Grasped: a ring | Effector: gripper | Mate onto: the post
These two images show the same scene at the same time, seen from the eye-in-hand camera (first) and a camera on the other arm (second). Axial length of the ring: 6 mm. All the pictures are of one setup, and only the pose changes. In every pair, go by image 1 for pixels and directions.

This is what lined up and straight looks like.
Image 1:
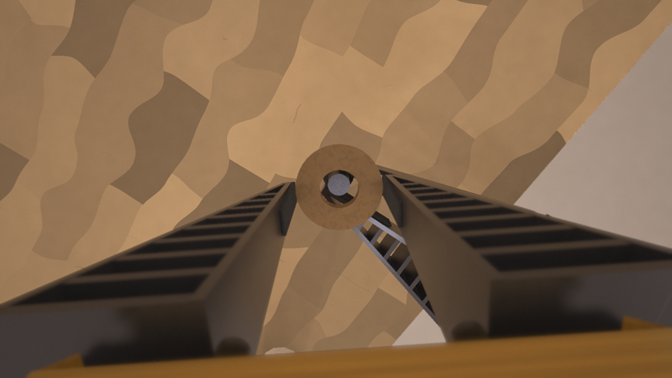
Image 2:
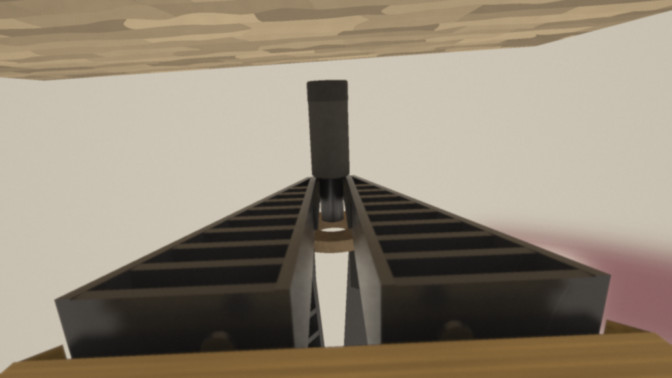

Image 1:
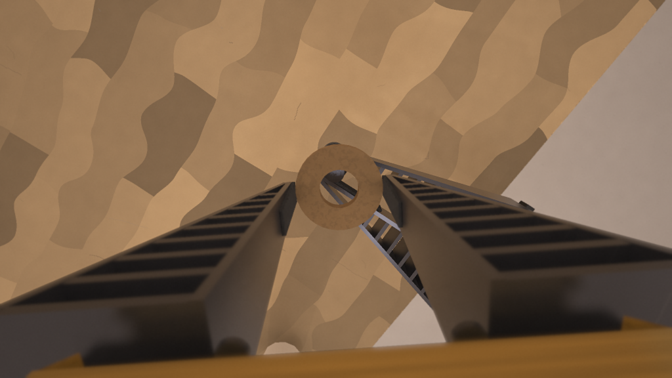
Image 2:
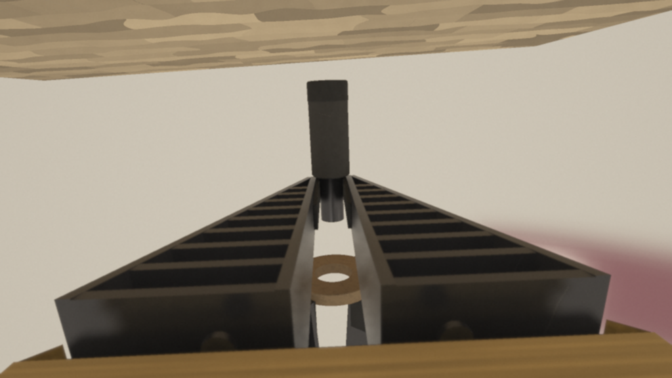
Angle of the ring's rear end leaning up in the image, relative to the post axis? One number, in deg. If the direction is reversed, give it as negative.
0
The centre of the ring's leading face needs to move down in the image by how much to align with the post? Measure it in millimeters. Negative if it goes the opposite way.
-0.4
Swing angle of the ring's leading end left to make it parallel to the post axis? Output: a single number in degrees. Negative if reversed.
0
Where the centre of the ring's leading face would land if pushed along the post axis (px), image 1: (338, 173)

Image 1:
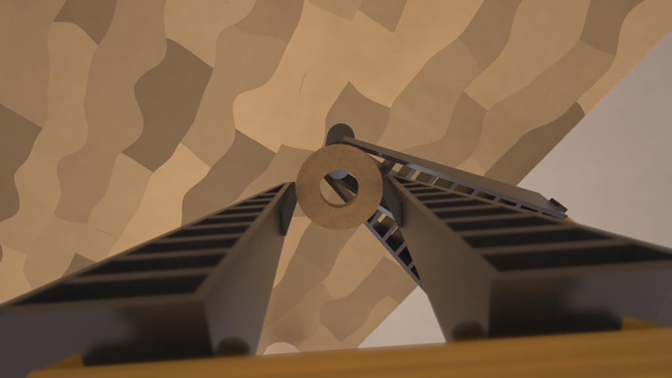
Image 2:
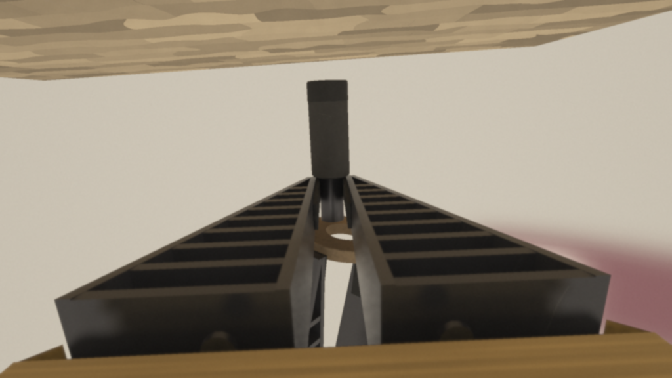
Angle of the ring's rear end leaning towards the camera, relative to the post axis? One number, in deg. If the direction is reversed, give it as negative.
7
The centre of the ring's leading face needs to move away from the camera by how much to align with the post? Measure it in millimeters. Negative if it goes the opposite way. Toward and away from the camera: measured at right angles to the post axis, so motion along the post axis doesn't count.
-7.3
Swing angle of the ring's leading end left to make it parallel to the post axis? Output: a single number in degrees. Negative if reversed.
-2
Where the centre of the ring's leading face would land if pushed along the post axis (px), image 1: (339, 182)

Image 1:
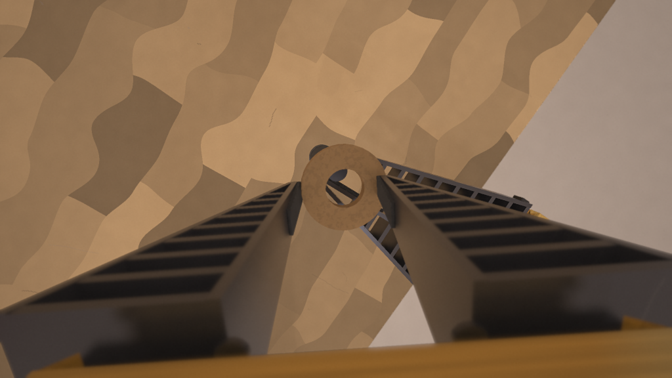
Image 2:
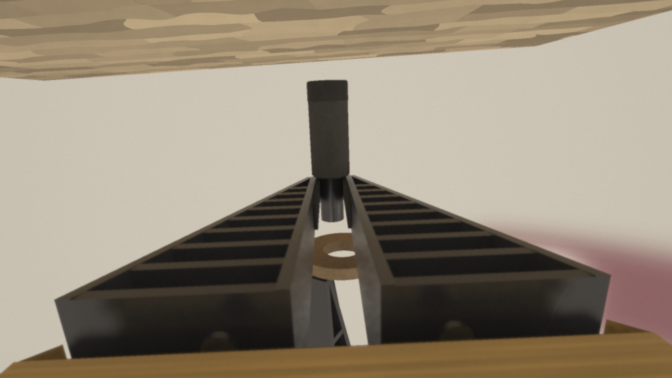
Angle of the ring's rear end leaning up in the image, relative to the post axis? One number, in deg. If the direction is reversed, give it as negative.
0
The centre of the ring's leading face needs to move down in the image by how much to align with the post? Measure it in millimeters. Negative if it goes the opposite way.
-5.3
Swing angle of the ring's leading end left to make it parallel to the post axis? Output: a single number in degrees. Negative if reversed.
0
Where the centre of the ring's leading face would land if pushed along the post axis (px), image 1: (338, 181)

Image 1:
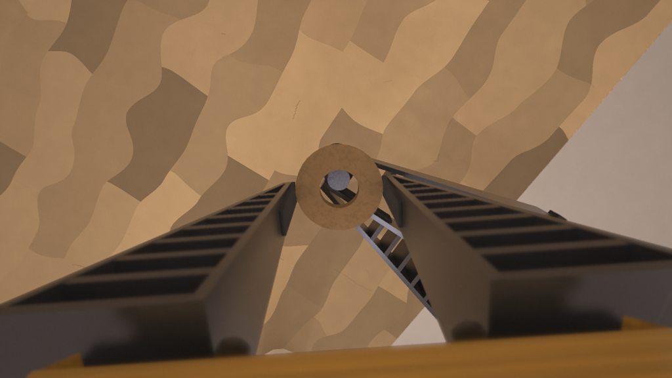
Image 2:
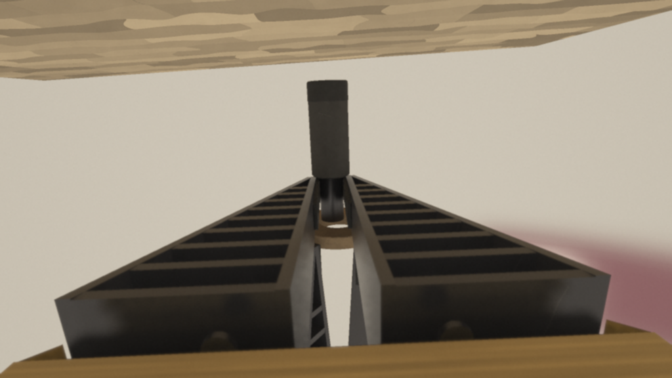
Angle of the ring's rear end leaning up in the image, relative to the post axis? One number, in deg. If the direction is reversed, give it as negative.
0
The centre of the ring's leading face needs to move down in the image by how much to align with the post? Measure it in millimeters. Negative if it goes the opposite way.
-3.3
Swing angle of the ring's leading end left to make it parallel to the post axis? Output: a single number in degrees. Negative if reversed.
0
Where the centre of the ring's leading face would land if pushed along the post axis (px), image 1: (339, 186)
